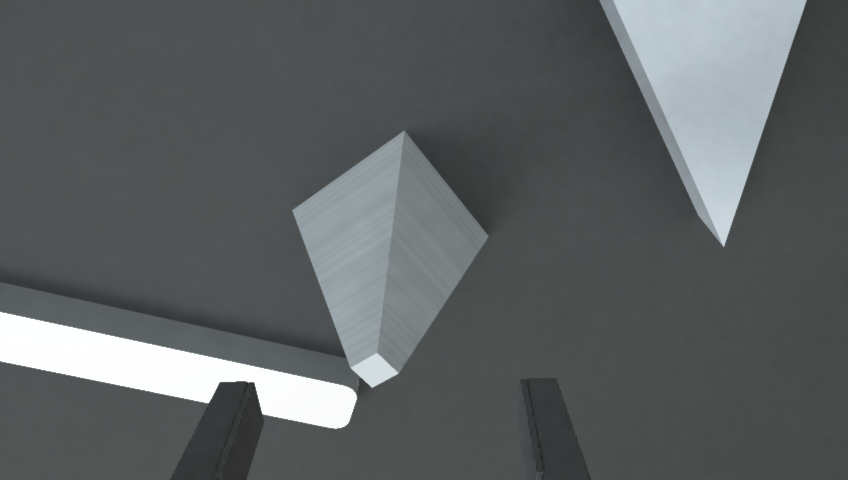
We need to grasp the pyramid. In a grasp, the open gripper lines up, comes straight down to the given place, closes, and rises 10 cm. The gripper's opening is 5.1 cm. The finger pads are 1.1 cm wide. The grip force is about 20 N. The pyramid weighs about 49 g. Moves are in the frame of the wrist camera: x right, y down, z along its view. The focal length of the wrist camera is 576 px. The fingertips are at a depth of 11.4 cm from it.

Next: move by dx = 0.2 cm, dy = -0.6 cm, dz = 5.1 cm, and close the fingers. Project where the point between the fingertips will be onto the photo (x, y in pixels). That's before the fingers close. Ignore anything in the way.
[405, 328]

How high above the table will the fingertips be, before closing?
3.5 cm

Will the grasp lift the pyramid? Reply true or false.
false
